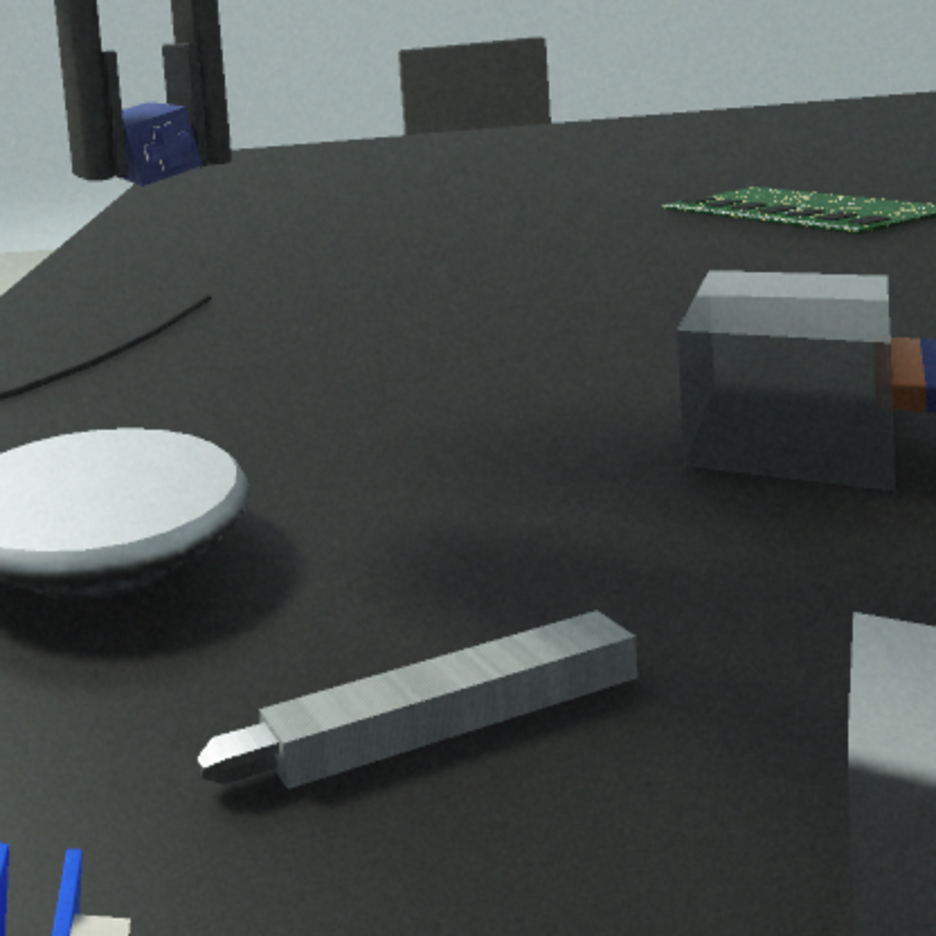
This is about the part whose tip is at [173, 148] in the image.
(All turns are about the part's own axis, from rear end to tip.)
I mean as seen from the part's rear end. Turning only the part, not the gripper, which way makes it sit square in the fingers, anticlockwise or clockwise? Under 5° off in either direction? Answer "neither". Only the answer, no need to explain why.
Anticlockwise
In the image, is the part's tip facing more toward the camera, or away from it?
Toward
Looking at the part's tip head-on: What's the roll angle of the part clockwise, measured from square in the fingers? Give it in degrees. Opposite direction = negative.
-11
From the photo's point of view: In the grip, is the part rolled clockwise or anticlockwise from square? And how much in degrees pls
Anticlockwise, 11°
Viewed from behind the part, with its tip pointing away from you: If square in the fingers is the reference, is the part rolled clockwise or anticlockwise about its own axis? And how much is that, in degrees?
Clockwise, 11°
